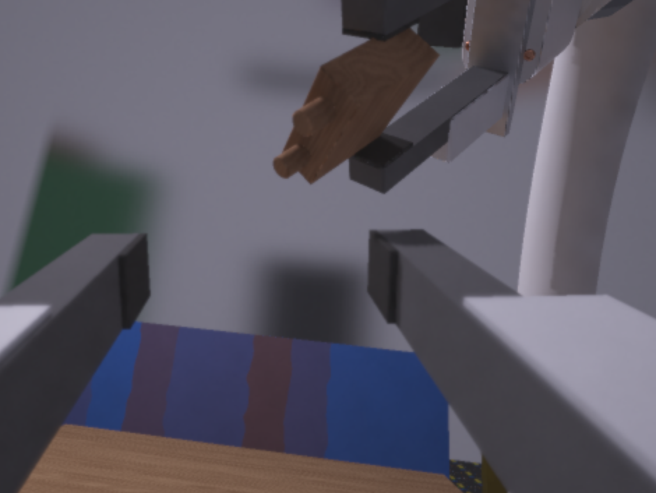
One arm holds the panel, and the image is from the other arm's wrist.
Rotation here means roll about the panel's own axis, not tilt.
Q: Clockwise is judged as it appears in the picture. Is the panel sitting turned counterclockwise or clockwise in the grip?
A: Clockwise

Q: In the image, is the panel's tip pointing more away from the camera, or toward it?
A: Toward
